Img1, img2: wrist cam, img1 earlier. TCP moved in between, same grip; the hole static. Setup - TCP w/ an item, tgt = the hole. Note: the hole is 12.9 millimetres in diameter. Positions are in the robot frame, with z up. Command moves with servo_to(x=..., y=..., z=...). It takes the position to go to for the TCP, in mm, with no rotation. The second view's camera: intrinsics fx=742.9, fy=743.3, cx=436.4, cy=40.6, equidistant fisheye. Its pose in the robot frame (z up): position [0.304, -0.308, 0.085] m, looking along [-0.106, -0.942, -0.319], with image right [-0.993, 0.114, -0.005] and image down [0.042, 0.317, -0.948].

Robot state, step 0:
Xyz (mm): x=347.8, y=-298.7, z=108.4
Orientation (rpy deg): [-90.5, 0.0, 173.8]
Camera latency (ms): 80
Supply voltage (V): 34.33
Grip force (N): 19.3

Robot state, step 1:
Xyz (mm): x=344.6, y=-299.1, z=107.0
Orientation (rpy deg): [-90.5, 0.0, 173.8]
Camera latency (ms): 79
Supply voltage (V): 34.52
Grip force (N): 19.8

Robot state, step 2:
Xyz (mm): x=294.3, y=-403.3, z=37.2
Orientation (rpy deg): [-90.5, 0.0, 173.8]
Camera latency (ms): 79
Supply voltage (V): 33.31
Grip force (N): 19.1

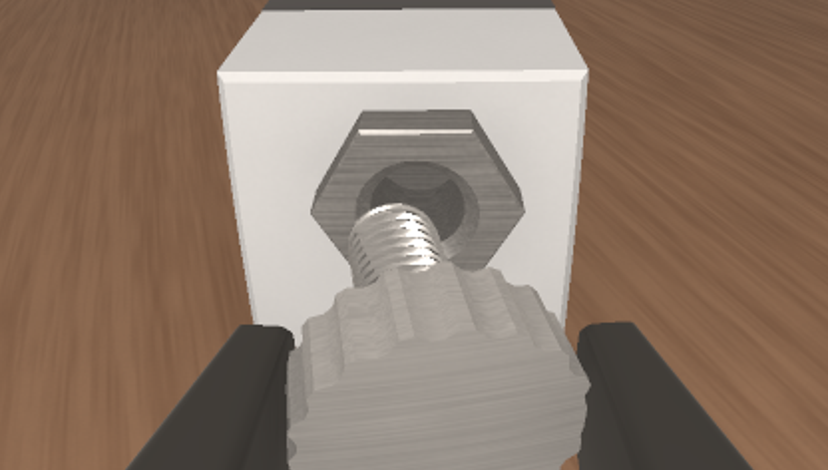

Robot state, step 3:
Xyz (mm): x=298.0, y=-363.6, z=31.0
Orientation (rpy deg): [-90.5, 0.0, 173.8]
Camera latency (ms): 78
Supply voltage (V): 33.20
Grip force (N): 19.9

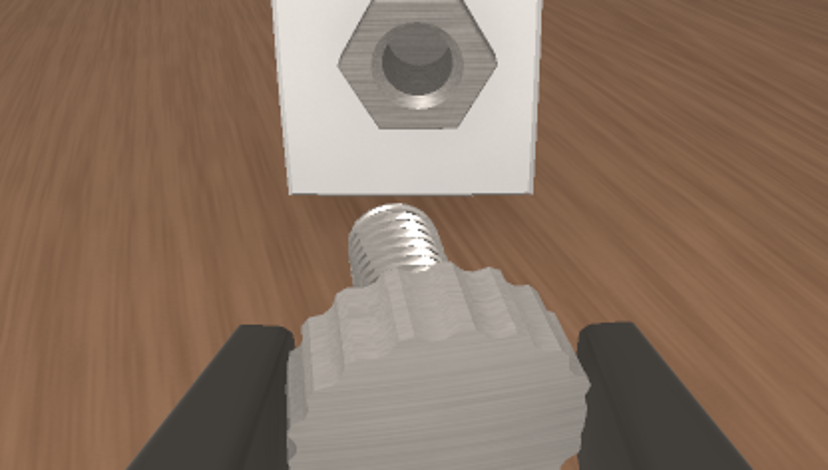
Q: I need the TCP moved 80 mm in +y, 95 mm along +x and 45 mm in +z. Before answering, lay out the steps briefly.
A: Now at x=298.0, y=-363.6, z=31.0
Move by x=95.0, y=80.0, z=45.0
x: 298.0 + 95.0 = 393.0
y: -363.6 + 80.0 = -283.6
z: 31.0 + 45.0 = 76.0
So: servo_to(x=393.0, y=-283.6, z=76.0)
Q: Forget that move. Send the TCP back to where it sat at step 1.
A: servo_to(x=344.6, y=-299.1, z=107.0)
